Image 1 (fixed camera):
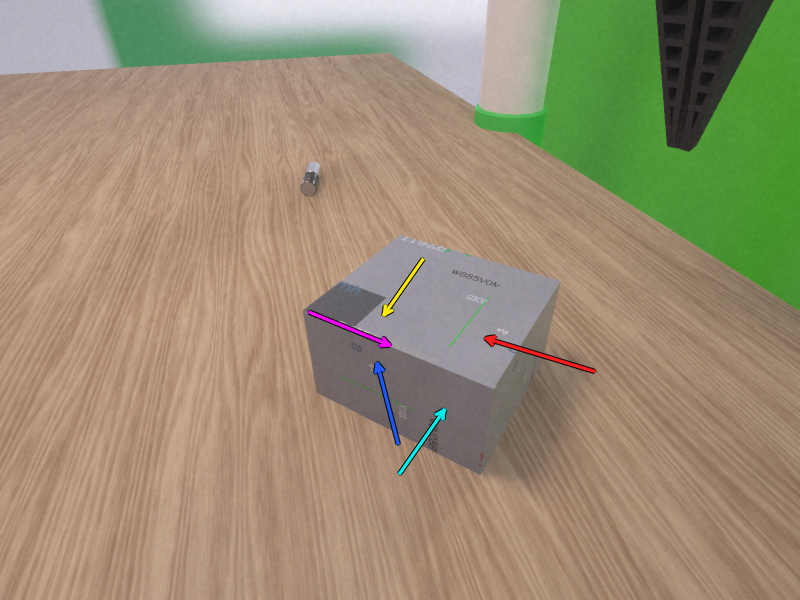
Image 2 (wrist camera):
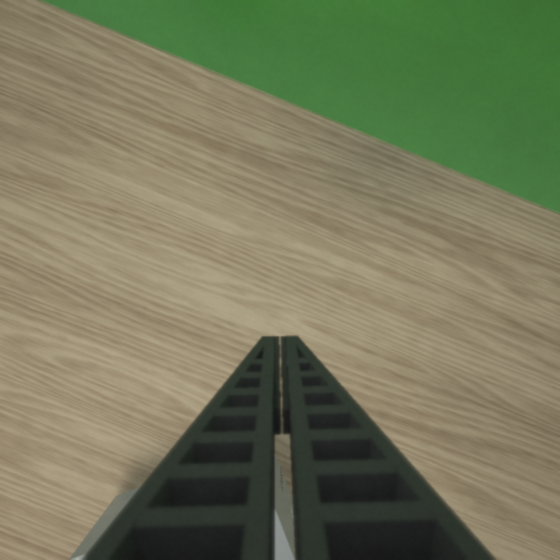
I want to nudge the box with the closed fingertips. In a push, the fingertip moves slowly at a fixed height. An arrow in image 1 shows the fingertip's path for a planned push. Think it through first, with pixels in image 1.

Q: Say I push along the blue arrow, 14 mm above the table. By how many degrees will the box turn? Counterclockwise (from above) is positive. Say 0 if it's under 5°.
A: Center of mass: (434, 338)
Path: (398, 443) to (377, 363)
Looking along the push, its line passes 28 mm left of the center of mass.
Pushing on the left turns it clockwise.
Answer: -26
